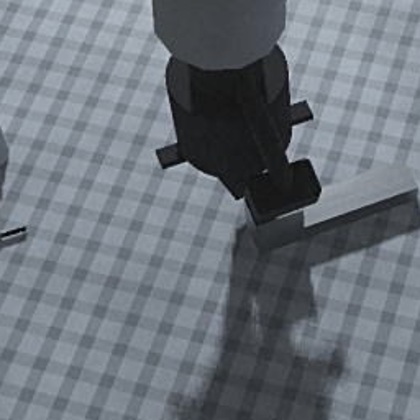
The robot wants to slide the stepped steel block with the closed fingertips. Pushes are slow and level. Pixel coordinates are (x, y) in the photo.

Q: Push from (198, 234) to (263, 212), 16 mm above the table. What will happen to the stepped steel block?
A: It slides along with almost no turn.
